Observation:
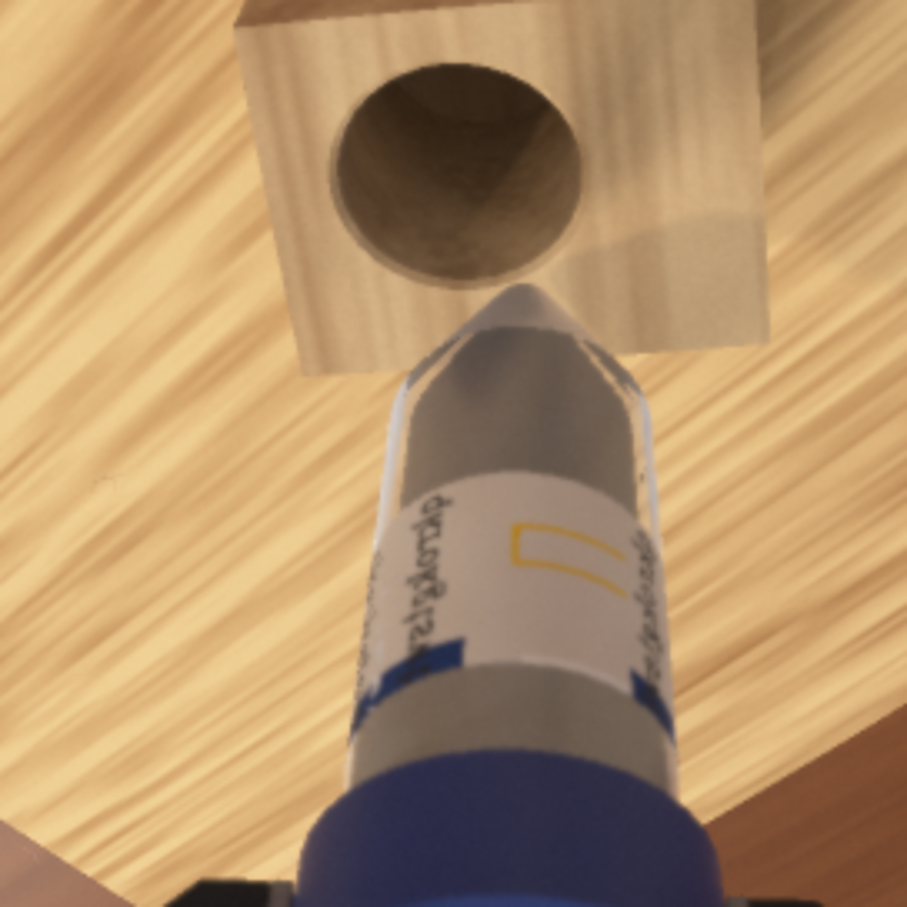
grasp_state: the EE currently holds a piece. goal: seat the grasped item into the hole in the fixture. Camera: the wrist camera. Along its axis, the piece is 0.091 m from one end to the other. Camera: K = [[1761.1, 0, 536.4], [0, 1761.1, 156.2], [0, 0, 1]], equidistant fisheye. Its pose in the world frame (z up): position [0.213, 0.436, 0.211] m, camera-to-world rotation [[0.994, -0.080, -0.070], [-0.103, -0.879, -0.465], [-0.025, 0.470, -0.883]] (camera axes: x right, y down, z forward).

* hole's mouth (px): [458, 178]
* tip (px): [523, 308]
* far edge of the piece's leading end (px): [521, 332]
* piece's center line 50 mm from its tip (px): [515, 626]
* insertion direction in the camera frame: [0.02, -0.47, 0.88]
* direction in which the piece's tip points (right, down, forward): [0.01, -0.47, 0.89]
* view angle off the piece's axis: 33°
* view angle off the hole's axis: 29°
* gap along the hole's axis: 9 mm
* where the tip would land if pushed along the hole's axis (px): [526, 263]
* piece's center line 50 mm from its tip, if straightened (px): [505, 628]
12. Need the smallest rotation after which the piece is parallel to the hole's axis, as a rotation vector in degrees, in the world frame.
[0, -1, 0]
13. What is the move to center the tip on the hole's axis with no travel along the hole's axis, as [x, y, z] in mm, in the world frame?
[-6.2, 11.5, 0.0]
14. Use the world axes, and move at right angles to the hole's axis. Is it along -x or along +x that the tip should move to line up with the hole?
-x
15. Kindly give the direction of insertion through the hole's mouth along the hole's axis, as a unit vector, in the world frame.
[0.00, 0.00, -1.00]
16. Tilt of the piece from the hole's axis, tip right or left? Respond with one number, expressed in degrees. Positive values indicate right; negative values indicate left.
-1
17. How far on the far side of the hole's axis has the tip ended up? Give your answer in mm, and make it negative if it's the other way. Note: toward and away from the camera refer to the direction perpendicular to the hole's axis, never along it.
10
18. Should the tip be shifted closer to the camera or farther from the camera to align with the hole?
closer
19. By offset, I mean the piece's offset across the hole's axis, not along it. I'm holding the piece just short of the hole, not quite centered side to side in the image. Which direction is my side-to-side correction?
Leftward.
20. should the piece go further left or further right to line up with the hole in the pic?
further left
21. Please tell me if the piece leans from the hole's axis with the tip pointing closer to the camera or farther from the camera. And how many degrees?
0°
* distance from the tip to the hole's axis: 13 mm
